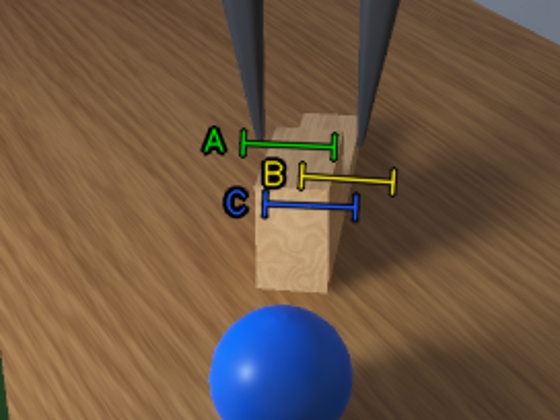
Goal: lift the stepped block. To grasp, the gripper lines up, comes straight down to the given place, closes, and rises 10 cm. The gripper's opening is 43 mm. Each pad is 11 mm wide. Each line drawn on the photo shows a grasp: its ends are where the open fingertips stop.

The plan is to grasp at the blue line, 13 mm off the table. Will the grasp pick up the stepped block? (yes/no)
yes
